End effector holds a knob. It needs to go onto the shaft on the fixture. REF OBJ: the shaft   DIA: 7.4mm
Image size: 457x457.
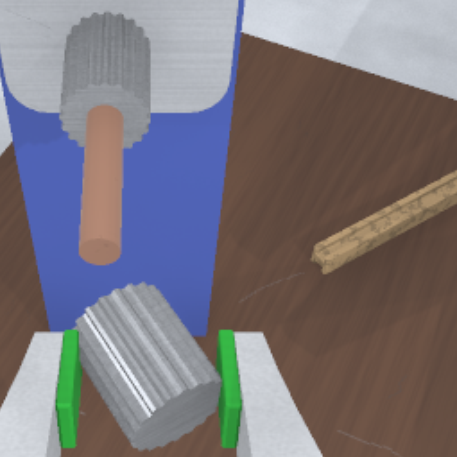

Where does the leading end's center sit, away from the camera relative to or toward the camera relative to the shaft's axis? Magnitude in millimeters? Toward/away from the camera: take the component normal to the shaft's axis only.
3 mm away

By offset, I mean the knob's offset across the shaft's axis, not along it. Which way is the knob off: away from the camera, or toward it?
away

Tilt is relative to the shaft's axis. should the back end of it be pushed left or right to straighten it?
left

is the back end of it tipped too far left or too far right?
right

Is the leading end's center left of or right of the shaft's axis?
right

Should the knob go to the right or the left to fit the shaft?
It should go to the left.

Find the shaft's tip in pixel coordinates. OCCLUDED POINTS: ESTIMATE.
x=99, y=252

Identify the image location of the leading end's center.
x=115, y=319

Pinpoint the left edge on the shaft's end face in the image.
x=78, y=251

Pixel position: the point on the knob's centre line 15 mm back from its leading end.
x=160, y=387

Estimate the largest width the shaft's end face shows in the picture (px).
42

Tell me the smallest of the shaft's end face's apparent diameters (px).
26

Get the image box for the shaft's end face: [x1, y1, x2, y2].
[78, 238, 120, 265]

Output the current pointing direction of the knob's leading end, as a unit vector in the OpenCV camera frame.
[-0.51, -0.75, 0.42]

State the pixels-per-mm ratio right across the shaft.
5.7

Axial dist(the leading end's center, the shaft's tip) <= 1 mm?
no

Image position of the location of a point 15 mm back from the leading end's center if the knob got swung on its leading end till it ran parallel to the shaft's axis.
x=113, y=397

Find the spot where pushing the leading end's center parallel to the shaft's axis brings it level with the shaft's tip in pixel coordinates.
x=116, y=262

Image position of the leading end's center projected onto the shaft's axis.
x=97, y=310

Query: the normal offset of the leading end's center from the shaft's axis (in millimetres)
4
